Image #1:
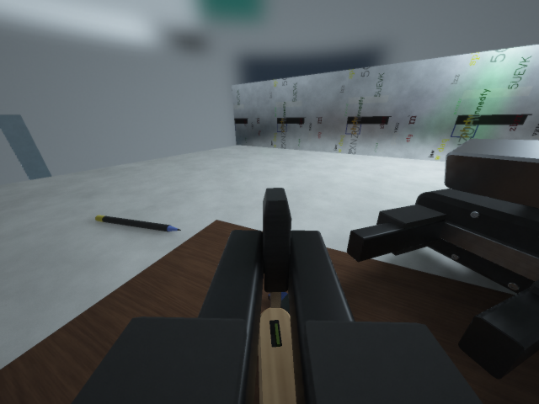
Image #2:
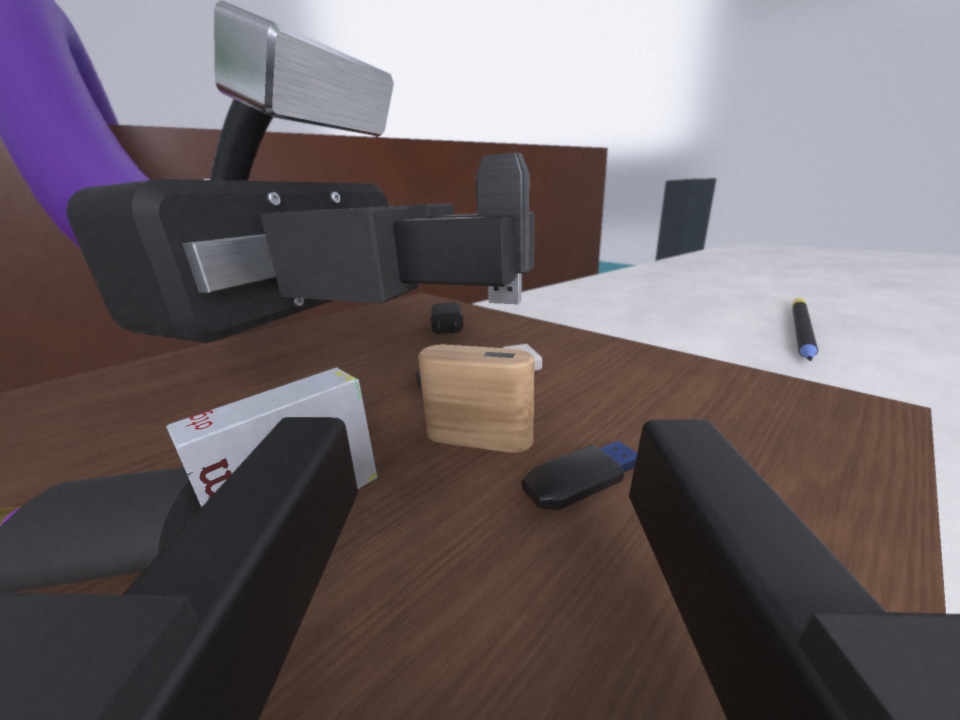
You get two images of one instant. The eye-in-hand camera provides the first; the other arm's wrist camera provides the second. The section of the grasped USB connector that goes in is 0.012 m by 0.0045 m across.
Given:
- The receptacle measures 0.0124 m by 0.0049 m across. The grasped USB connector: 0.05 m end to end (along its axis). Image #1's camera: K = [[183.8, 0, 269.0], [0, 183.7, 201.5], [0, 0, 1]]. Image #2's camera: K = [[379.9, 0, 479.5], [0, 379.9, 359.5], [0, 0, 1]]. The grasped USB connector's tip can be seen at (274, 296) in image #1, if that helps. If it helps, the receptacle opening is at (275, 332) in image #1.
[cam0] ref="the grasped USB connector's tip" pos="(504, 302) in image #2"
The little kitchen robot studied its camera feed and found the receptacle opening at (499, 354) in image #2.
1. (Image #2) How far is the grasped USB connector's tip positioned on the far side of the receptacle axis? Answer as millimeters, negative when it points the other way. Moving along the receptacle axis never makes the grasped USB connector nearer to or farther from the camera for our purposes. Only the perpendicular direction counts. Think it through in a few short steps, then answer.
Image #2: tip at (504, 302), receptacle at (499, 354)
Image #1: tip at (274, 296), receptacle at (275, 332)
Let g be the gap along the axis, d the offset away from image #2's camera, and s the offset to the right in image #2
s ≈ 2.7 mm
In image #2 it looks 20.1 mm out along the axis: 0.92 g + 0.38 d = 20.1
In image #1 it looks -0.4 mm across the axis (right is positive): -0.94 d - 0.35 s = -0.4
Solving: g = 22.1 mm, d = -0.6 mm
=> -0.6

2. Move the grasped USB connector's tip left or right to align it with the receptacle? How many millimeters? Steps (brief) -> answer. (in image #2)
Tip at (504, 302), receptacle at (499, 354)
Gap along the axis ≈ 22.1 mm
Pushed straight in, it lands at (505, 355)
Its miss has a component of 6.7 px right
Scale that way ≈ 2.45 px/mm
Offset = 6.7 / 2.45 = 2.7 mm
=> Left, 2.7 mm

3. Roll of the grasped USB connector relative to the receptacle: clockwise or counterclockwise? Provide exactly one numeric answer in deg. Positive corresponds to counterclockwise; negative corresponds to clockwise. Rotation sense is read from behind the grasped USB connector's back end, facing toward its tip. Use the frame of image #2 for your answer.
-3

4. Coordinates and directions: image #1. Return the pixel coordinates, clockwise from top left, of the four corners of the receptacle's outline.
(269, 320), (278, 319), (282, 346), (271, 347)

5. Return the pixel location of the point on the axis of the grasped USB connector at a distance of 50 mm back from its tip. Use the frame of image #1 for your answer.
(276, 193)

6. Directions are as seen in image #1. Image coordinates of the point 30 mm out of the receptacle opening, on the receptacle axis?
(275, 288)

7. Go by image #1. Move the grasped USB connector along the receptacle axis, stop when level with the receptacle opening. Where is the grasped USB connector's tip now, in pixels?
(274, 326)
